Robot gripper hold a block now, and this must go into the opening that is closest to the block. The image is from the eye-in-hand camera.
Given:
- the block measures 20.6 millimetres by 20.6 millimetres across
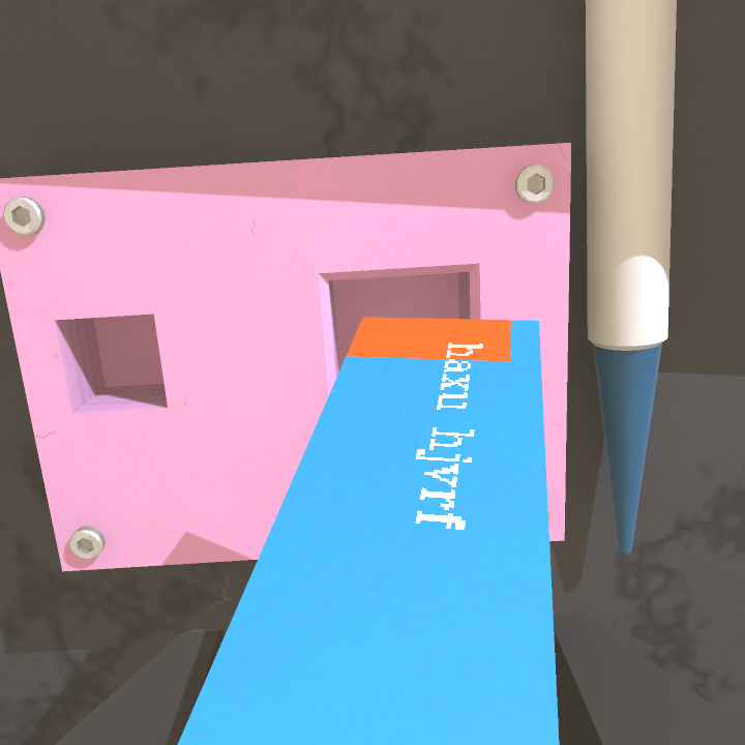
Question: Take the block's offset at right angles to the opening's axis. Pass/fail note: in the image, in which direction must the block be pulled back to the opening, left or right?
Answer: Left

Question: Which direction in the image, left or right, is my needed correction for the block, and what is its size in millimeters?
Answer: Left, 4.6 mm

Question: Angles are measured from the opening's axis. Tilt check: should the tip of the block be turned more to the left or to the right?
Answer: left

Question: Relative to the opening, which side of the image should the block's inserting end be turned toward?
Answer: Left

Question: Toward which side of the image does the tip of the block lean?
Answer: Right

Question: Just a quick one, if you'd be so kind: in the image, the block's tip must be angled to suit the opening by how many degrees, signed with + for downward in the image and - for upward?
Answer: +16°
